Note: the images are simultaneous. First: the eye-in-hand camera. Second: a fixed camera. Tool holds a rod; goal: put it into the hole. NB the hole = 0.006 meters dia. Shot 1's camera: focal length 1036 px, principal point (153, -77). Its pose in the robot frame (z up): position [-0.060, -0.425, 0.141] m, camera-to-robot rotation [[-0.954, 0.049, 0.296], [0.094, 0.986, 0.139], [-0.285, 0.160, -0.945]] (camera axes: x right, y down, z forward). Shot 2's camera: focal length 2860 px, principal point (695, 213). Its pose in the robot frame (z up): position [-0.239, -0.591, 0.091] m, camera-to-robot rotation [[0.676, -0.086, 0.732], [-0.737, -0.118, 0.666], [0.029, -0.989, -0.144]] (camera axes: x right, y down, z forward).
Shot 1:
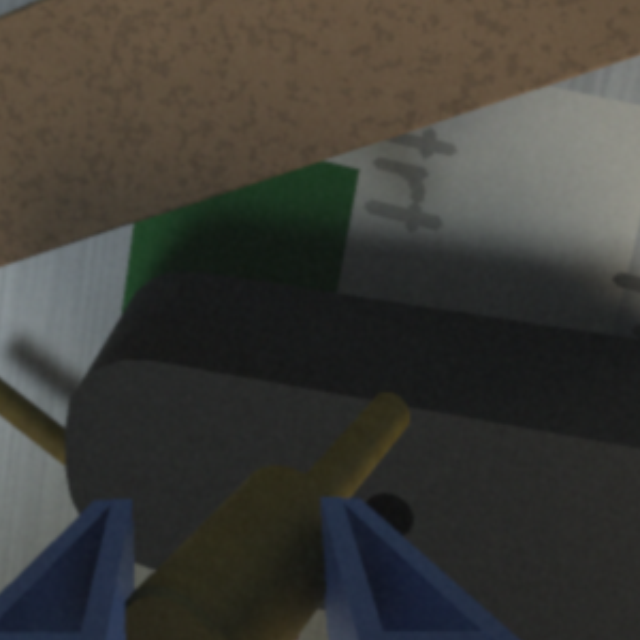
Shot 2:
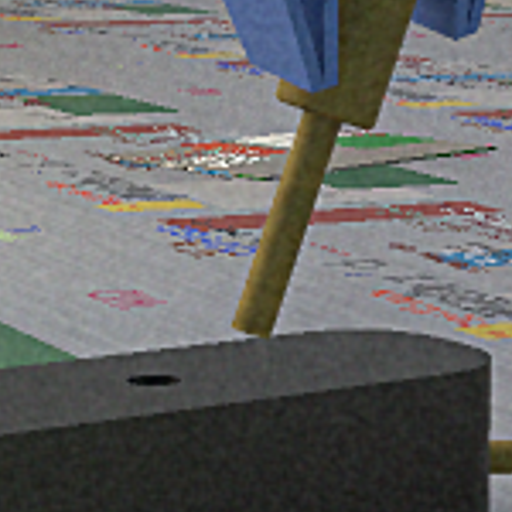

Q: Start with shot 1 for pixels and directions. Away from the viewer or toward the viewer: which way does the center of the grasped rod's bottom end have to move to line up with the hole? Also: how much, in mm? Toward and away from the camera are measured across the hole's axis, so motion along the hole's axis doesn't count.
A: away, 20 mm
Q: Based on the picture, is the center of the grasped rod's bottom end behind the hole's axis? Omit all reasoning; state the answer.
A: no
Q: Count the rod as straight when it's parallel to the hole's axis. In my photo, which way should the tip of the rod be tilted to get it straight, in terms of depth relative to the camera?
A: Toward the camera
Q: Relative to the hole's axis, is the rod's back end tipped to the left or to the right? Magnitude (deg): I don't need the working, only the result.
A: left, 17 degrees
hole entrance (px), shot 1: (388, 515)
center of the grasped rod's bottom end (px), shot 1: (391, 411)
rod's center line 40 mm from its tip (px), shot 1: (209, 624)
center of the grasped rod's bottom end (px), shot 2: (250, 332)
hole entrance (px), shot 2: (153, 380)
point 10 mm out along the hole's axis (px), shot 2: (154, 293)
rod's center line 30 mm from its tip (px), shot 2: (339, 67)
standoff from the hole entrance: 9 mm
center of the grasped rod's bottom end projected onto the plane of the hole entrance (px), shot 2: (250, 411)
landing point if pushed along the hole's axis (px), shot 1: (395, 368)
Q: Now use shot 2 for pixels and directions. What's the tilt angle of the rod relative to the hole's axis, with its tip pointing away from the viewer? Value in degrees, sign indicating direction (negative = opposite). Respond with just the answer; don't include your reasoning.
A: -4
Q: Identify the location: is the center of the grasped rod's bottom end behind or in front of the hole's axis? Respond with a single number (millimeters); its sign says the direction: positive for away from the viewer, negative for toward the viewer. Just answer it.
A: -17
